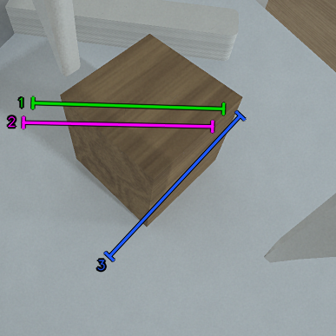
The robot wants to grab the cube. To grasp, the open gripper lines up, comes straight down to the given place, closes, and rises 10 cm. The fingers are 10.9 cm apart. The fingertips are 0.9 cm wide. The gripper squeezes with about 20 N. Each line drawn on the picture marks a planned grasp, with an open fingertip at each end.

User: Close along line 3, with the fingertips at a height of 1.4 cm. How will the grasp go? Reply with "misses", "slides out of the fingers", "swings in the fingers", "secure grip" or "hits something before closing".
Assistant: secure grip
